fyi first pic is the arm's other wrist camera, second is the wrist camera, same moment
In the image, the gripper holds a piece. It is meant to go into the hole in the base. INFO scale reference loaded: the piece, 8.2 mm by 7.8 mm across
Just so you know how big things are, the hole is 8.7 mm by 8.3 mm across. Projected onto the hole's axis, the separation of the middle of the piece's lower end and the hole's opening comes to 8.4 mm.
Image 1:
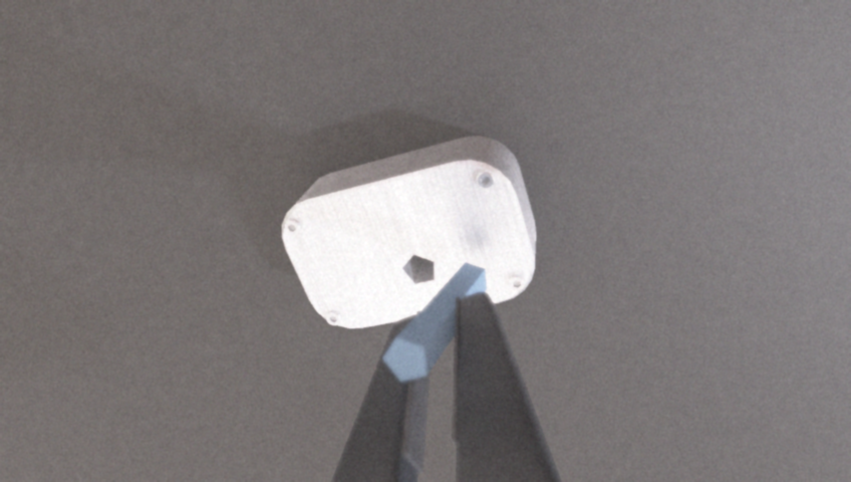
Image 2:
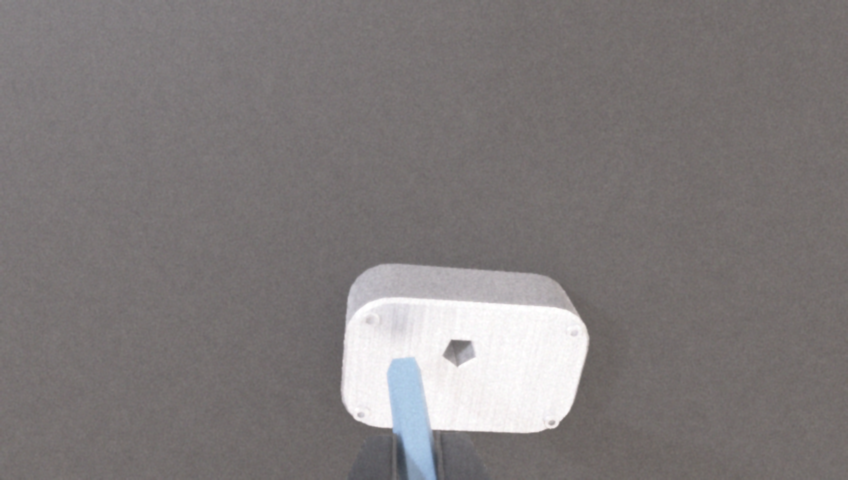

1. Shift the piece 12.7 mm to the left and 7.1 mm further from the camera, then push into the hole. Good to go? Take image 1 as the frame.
No. Tilt the piece's back end 11° to the right and 8° further from the camera, pivoting on its tip. Turn it 8° clockwise, as seen from its back end. Then make that move, and guide it straight in.
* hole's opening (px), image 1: [419, 270]
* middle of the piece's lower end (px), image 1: [471, 278]
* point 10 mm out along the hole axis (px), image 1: [411, 291]
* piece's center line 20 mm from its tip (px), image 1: [446, 310]
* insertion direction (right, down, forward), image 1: [0.17, -0.46, 0.87]
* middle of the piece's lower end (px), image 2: [403, 367]
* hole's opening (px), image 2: [459, 352]
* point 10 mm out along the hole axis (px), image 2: [465, 377]
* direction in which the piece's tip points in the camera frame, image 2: [-0.15, -0.61, 0.78]
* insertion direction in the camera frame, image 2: [-0.09, -0.41, 0.91]
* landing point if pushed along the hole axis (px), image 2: [401, 347]
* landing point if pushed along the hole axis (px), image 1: [475, 261]
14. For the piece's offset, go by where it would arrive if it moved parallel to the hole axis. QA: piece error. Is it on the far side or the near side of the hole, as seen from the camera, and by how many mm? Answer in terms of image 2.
Near side, 4.4 mm
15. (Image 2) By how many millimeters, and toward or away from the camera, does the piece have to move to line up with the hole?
4.4 mm away from the camera.
